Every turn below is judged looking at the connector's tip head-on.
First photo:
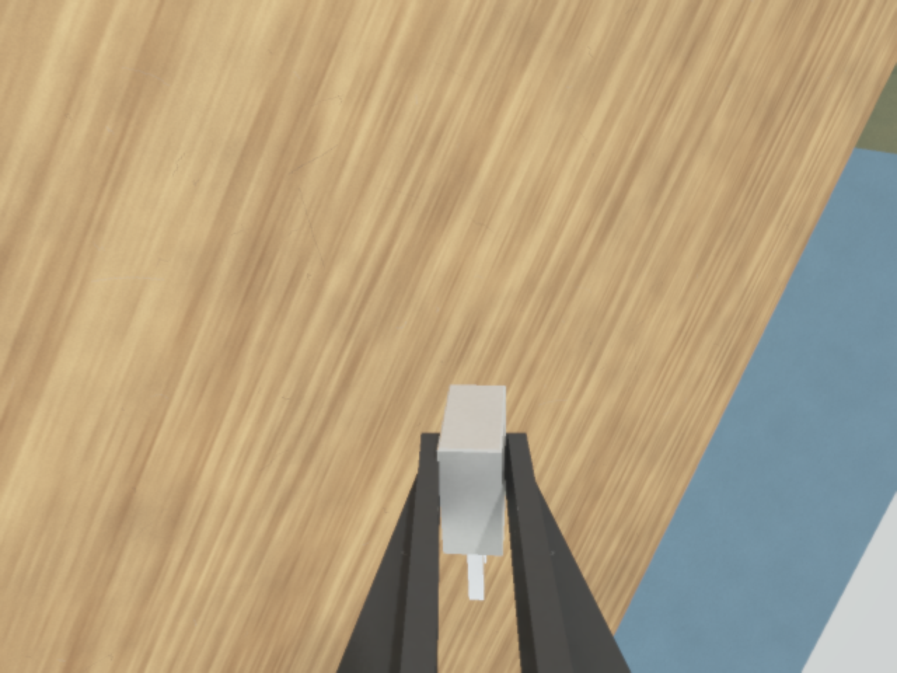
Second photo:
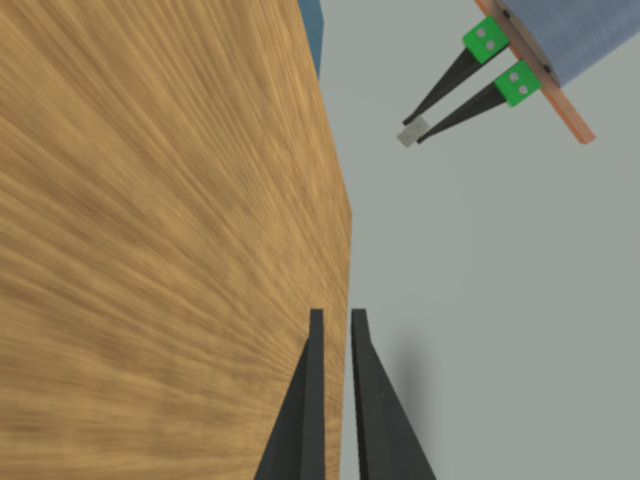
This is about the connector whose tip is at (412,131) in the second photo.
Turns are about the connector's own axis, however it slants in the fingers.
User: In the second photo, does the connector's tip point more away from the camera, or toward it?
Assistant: Toward
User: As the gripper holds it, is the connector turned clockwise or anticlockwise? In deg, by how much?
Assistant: Anticlockwise, 6 degrees
